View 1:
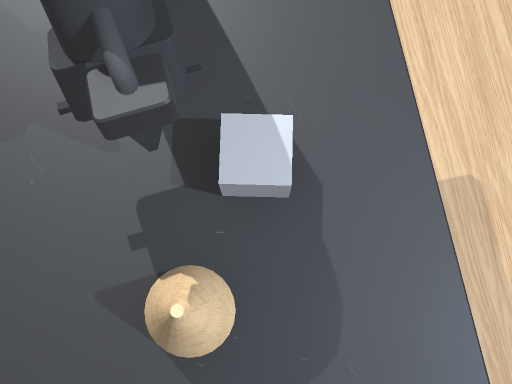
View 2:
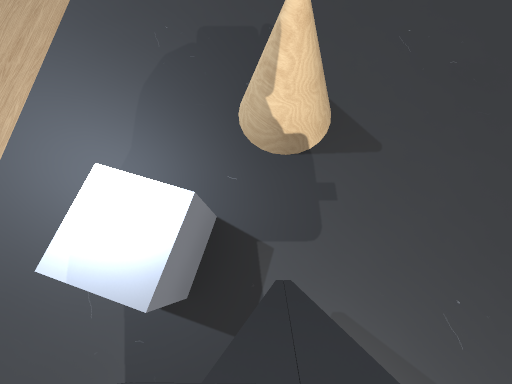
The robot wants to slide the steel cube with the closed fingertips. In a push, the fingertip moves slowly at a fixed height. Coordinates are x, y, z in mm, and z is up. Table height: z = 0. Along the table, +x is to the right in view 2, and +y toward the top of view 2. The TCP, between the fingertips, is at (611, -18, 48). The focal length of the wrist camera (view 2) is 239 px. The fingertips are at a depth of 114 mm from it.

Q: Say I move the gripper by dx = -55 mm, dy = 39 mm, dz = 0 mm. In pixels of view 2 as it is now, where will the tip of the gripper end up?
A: (176, 207)

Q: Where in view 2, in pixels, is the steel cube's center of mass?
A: (146, 237)

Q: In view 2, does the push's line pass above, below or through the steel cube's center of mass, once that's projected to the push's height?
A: Above it

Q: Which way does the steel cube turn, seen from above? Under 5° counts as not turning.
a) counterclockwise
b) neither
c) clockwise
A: a

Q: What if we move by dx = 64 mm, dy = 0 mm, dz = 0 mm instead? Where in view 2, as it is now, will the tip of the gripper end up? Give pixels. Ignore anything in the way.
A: (420, 285)

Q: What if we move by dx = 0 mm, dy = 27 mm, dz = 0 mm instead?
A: (281, 228)

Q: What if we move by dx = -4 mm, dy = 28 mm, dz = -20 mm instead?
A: (272, 232)

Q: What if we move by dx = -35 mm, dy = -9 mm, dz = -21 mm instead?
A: (216, 301)

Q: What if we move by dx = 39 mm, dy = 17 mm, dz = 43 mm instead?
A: (413, 236)
